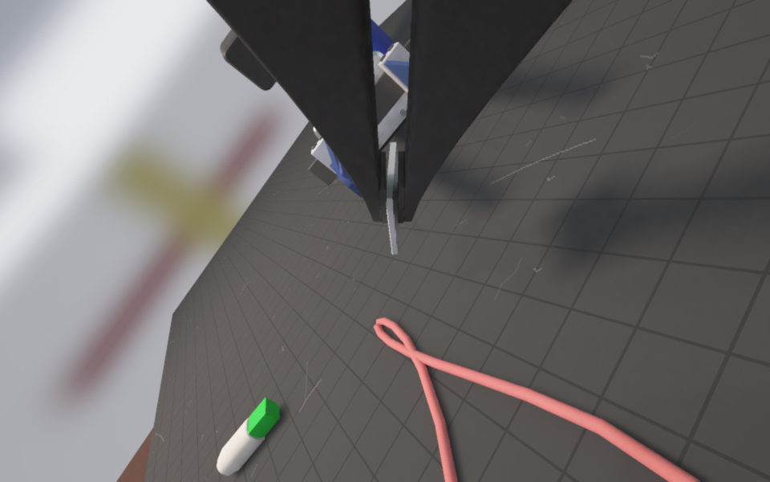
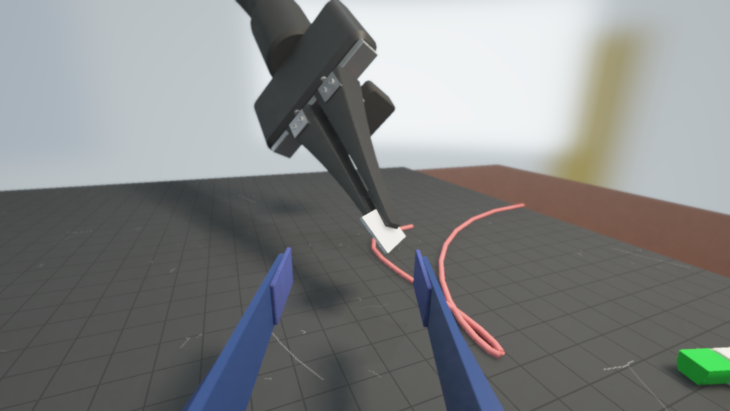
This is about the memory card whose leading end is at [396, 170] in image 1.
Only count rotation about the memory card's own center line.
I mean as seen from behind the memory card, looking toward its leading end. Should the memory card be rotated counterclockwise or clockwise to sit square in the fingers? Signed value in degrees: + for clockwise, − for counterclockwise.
5
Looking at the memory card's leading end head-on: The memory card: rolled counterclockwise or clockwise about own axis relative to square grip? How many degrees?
5° clockwise
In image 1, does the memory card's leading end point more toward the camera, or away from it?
Away
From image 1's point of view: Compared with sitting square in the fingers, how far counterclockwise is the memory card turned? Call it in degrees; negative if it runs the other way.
5
